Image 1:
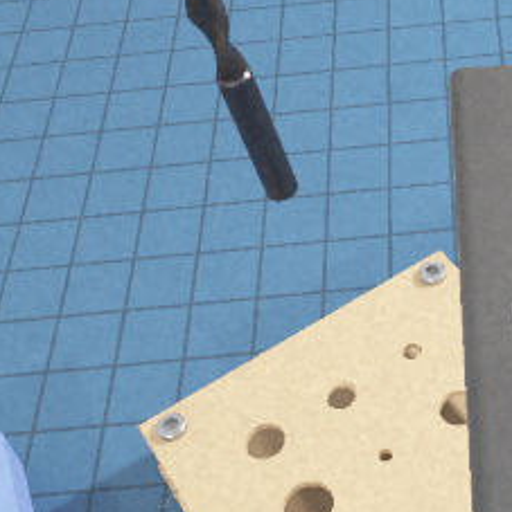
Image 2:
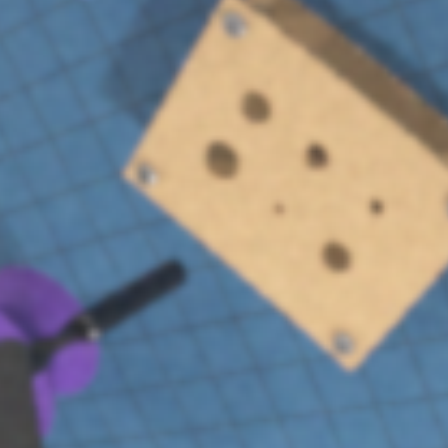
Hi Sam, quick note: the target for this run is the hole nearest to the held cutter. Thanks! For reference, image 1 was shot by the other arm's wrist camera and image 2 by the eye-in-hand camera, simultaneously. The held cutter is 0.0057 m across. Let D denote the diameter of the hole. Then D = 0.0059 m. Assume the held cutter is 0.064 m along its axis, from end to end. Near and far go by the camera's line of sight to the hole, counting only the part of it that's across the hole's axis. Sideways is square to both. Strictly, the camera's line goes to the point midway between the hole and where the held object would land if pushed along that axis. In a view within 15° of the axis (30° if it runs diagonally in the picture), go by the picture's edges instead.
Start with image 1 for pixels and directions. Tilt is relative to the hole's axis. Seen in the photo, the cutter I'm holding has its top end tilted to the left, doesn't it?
Yes

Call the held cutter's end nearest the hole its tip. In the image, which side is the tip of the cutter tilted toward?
Right
